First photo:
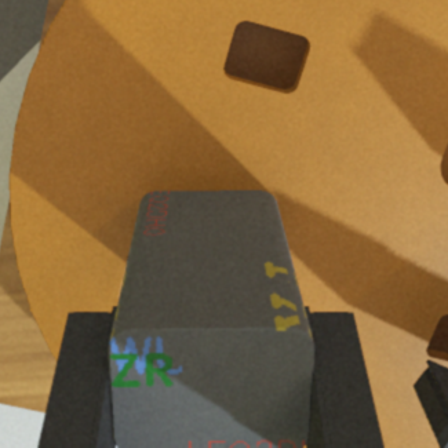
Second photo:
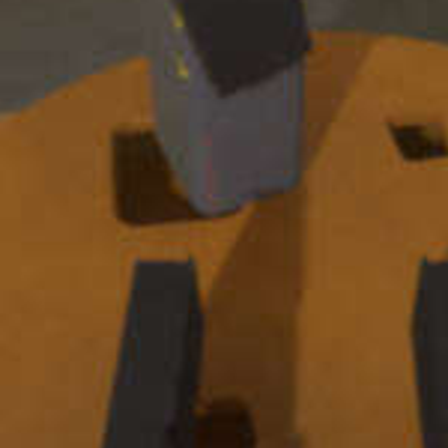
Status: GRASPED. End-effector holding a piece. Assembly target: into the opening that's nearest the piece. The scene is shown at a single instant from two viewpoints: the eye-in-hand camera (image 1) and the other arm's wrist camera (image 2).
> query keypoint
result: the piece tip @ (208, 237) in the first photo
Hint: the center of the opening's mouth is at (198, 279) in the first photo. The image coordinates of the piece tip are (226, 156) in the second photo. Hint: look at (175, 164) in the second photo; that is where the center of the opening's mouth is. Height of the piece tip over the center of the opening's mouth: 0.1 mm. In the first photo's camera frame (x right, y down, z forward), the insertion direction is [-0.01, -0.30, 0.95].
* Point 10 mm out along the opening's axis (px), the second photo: (171, 133)
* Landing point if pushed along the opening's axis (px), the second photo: (226, 156)
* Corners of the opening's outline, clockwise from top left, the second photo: (113, 122), (224, 111), (246, 212), (117, 225)
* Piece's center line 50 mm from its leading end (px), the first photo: (210, 364)
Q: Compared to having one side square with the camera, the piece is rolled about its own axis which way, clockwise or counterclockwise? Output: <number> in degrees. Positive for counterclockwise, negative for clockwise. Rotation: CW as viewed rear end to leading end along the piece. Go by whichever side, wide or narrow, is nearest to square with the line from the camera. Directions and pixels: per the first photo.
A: -0.9
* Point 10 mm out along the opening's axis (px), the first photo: (198, 300)
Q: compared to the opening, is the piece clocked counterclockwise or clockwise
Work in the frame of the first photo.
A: counterclockwise
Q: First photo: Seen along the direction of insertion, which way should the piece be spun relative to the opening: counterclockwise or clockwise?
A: It should be spun clockwise.
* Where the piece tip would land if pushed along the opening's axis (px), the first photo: (208, 237)
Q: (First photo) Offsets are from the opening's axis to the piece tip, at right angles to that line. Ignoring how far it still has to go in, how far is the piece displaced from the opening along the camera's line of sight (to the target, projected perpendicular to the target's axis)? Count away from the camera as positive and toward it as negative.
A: -12.6 mm
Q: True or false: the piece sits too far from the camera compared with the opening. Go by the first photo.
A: False
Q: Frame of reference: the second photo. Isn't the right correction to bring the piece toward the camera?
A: Yes
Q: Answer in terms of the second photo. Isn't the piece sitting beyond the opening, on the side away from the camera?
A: Yes
